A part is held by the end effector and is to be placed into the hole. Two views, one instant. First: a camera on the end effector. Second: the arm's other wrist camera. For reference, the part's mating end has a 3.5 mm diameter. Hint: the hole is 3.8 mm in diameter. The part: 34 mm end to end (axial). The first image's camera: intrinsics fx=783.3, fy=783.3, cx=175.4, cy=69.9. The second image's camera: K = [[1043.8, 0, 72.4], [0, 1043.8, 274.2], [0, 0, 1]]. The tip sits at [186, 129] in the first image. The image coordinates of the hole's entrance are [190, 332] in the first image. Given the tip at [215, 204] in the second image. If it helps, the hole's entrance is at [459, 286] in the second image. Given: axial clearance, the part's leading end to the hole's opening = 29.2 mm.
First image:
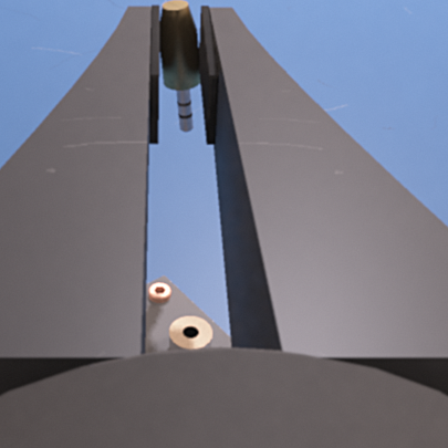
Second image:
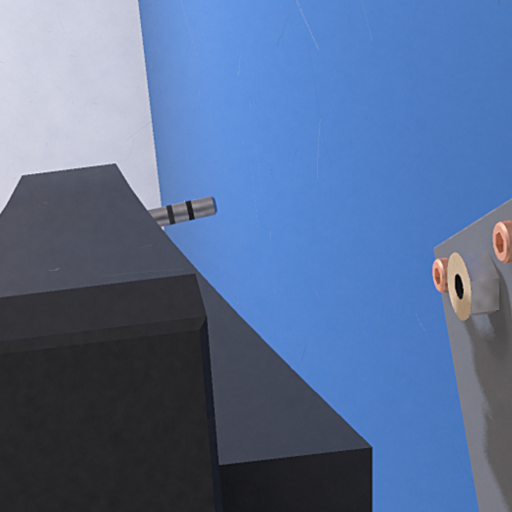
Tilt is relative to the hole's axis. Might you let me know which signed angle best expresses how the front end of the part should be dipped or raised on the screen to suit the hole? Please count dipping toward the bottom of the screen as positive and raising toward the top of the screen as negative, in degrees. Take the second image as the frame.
+5°
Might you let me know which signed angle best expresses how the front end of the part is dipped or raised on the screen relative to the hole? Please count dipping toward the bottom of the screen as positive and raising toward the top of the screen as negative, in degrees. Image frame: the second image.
-5°
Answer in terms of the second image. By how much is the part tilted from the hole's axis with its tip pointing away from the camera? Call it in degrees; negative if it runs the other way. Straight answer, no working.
-3
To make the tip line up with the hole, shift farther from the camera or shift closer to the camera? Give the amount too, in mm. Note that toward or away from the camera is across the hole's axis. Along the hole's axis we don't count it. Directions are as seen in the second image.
Closer, 36 mm
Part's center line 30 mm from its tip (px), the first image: [176, 22]
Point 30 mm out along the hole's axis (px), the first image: [195, 226]
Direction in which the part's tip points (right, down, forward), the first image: [0.08, 0.88, 0.46]
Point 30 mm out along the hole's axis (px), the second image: [249, 312]
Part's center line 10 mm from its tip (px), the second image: [160, 217]
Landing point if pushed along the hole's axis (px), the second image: [380, 183]
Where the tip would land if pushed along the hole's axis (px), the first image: [183, 221]
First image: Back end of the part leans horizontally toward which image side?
Left
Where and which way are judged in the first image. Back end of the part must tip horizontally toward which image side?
Right
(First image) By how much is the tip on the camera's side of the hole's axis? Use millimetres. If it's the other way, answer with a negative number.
-40
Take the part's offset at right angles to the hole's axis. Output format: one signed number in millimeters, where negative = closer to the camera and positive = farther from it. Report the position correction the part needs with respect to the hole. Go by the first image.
-40
